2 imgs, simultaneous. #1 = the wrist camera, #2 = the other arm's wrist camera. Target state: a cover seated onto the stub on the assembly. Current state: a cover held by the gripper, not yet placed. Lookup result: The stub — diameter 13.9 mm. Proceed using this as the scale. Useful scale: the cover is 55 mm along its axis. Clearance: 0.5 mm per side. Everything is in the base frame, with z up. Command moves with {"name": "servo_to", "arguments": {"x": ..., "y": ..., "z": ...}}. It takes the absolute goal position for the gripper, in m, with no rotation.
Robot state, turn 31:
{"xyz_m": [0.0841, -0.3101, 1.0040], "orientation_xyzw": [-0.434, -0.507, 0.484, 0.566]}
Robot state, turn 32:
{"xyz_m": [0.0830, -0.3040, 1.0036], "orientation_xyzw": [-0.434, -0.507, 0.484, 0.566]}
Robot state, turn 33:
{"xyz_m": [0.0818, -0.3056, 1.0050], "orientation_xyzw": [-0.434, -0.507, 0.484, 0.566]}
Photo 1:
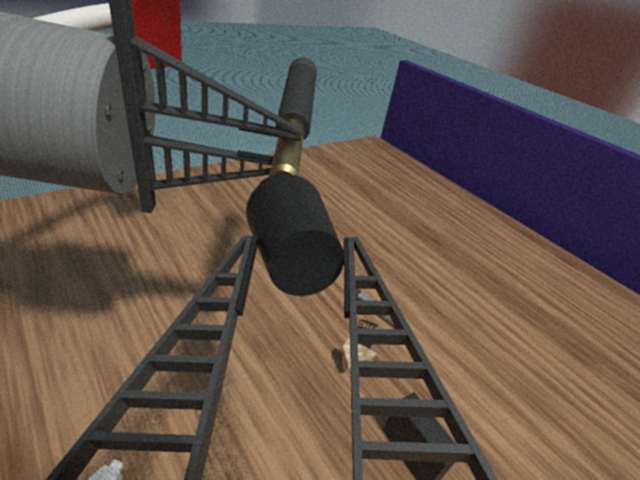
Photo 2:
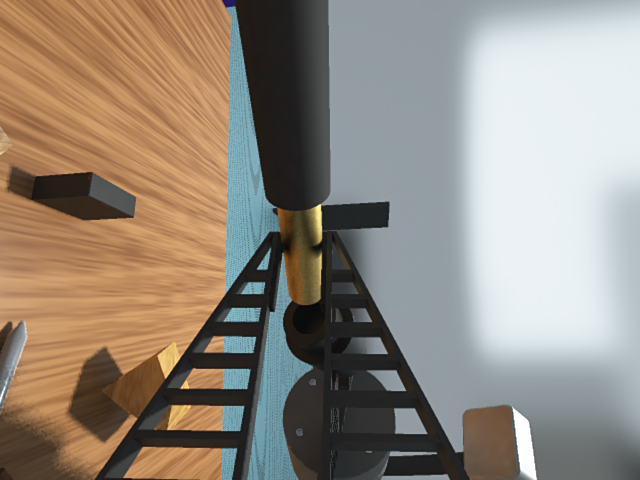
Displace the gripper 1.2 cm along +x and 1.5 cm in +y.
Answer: {"name": "servo_to", "arguments": {"x": 0.0938, "y": -0.2906, "z": 1.0050}}

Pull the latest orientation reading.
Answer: [-0.434, -0.507, 0.484, 0.566]
